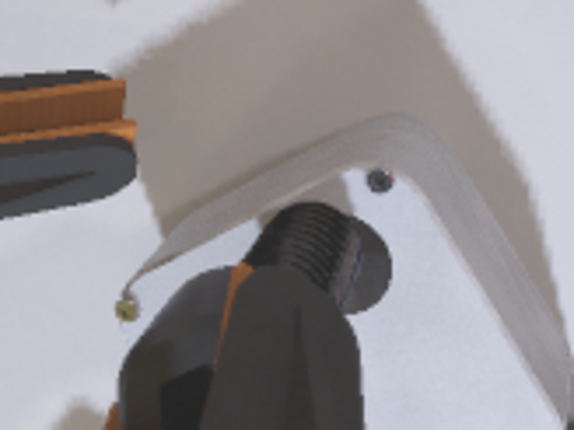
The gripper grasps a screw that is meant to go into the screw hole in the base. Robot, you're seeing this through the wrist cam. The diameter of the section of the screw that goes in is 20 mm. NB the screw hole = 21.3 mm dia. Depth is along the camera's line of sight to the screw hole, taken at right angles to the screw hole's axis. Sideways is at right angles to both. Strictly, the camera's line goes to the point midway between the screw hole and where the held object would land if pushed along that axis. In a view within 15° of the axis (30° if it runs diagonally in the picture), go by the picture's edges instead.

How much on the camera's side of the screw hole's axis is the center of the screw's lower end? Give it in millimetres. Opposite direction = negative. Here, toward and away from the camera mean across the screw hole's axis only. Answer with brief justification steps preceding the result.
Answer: Leading end at [314, 246], screw hole at [337, 264]
Gap along the axis ≈ 0.1 mm
Pushed straight in, it lands at [314, 246]
Its miss has a component of 4.1 px closer to the camera
Scale that way ≈ 4.69 px/mm
Offset = 4.1 / 4.69 = 0.9 mm
So: 0.9

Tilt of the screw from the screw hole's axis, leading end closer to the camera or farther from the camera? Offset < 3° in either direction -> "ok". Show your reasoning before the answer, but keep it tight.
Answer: Leading end at [314, 246]
10 mm back along its center line: [301, 268]
If it were straight, that would be at [301, 268]
The difference has a component of 0.0 px farther from the camera
At about 4.85 px/mm, that's 0.0 / 4.85 = 0.0 mm
Its back end leans asin(0.0 / 10) = 0° that way
So: ok

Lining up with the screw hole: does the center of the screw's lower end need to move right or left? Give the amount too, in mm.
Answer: Right, 5.5 mm

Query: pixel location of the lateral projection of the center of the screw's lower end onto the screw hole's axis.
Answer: [337, 264]
